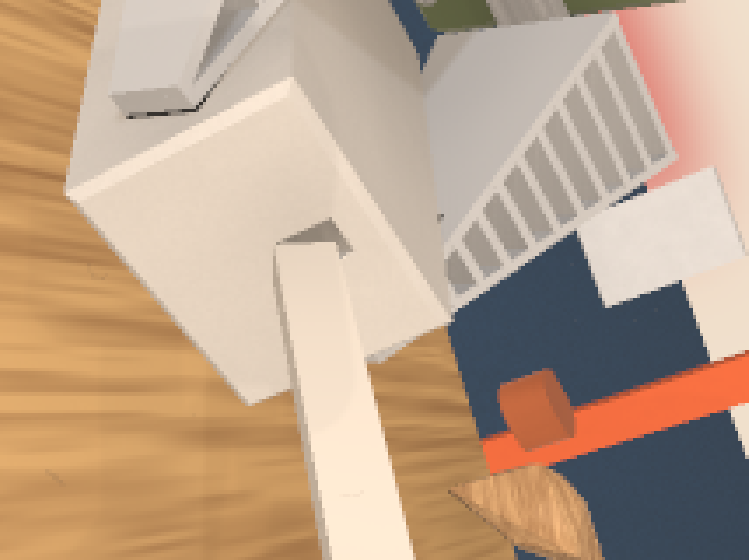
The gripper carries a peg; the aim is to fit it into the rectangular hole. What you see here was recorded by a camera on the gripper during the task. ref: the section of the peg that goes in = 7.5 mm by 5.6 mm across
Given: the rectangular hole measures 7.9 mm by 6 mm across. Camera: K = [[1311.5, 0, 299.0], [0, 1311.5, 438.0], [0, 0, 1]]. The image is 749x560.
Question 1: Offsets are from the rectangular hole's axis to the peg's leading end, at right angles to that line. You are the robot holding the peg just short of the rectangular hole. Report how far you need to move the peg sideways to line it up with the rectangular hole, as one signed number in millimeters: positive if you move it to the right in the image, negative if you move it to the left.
+1.4 mm

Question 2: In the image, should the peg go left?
No

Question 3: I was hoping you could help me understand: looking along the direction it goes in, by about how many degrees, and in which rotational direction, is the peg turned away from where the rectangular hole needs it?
31° clockwise

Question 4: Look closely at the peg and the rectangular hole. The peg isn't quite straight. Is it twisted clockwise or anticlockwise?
clockwise

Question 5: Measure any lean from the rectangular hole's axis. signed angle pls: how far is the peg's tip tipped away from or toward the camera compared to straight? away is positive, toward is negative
+3°

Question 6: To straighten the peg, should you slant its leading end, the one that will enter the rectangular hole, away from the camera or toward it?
toward

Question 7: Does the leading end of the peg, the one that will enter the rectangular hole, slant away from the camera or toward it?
away

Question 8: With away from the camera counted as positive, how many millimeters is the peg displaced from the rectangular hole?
-2.1 mm

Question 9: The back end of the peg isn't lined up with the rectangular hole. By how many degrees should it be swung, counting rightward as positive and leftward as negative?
-7°

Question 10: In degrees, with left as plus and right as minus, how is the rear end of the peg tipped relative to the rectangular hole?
-7°

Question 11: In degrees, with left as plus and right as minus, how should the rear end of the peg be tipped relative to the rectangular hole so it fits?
+7°
